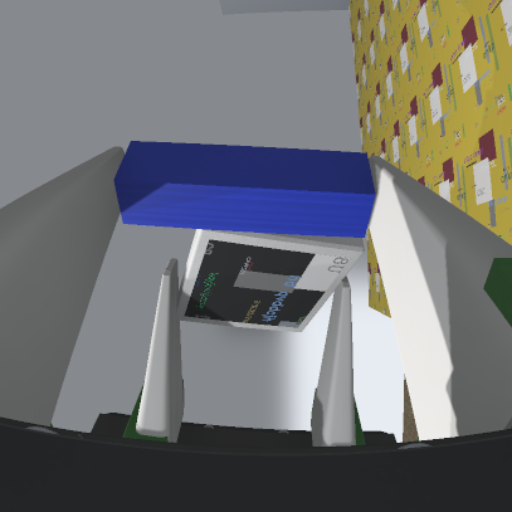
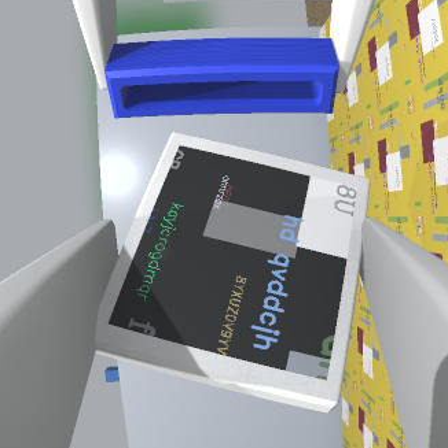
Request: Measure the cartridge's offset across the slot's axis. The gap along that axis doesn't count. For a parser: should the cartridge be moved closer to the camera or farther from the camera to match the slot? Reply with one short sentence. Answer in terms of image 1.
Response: It should be moved closer to the camera.
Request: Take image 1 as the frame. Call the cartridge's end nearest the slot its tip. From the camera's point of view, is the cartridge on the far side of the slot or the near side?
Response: The far side
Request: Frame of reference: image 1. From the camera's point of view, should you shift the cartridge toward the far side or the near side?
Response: The near side
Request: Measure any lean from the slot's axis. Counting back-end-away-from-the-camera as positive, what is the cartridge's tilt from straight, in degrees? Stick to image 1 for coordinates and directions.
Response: 4.8 degrees
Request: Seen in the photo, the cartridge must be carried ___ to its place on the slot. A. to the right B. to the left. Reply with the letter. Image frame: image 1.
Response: B
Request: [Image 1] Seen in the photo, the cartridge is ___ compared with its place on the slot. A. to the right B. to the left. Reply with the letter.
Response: A
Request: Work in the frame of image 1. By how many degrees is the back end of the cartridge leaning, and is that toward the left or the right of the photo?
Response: 14.4°, toward the left.
